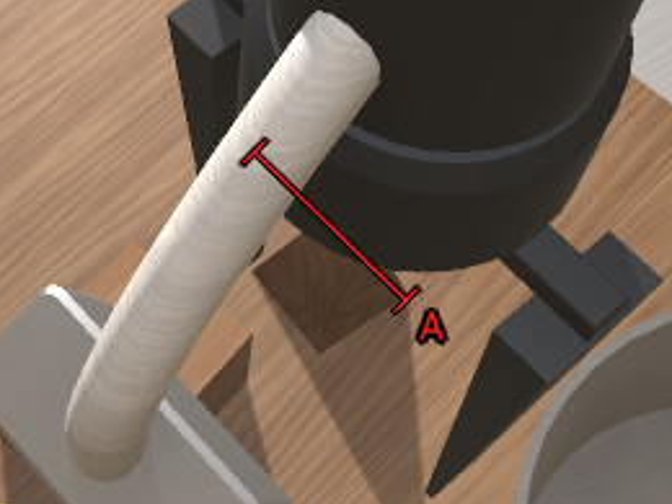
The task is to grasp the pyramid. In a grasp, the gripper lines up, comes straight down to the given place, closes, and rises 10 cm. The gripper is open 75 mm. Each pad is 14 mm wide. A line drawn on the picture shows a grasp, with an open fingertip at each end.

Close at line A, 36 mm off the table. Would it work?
Yes.
